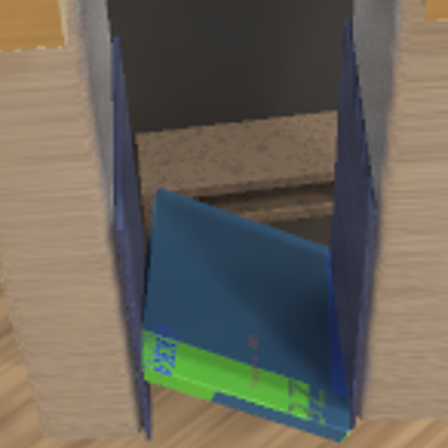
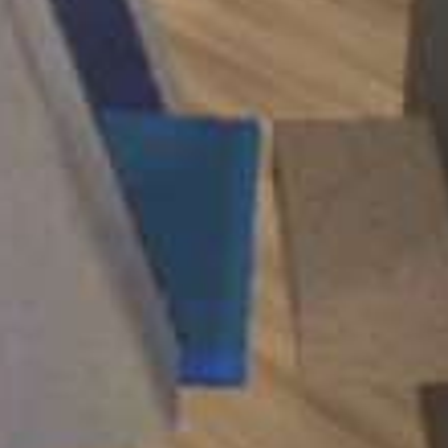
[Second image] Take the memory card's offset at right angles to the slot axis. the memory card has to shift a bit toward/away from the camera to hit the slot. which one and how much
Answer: toward, 2.2 mm
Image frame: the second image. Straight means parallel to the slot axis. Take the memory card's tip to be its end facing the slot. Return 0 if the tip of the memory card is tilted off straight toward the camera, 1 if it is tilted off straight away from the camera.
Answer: 0
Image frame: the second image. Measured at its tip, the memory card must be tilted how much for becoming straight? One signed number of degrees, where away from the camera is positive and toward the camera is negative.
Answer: +6°
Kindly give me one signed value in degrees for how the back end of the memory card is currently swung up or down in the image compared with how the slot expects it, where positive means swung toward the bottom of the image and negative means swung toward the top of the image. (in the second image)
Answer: -4°
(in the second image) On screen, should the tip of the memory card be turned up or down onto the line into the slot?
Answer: up
